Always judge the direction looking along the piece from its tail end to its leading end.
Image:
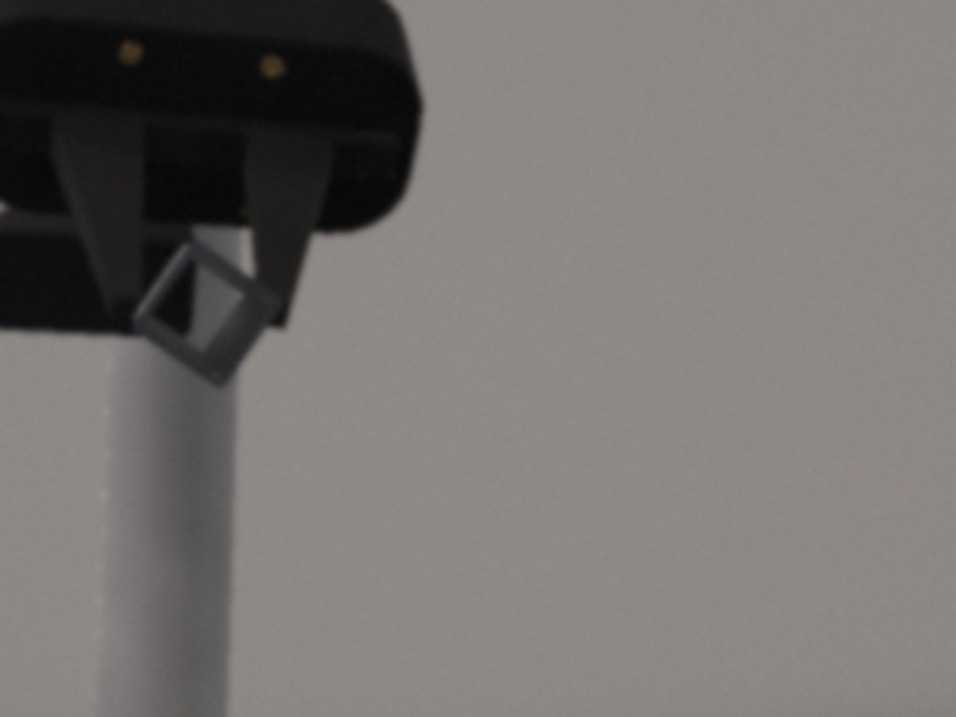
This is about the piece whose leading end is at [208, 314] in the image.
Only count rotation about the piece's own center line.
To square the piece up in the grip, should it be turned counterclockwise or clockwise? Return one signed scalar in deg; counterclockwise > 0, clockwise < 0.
-32
